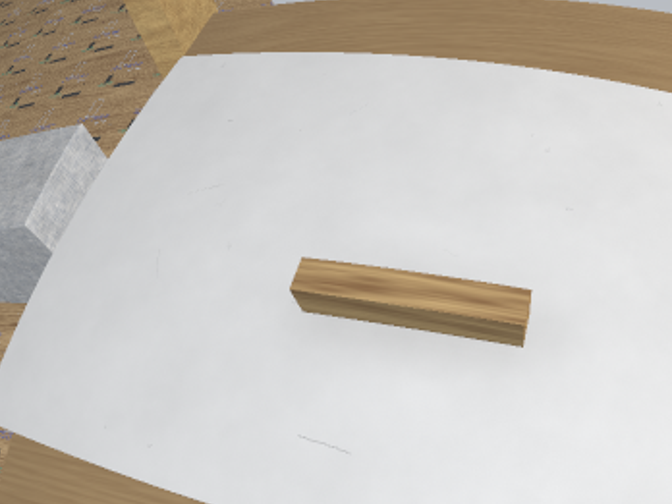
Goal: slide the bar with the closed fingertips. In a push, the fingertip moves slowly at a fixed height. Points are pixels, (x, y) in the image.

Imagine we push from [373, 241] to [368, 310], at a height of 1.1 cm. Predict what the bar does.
It slides, and turns counterclockwise by about 30° (seen from above).
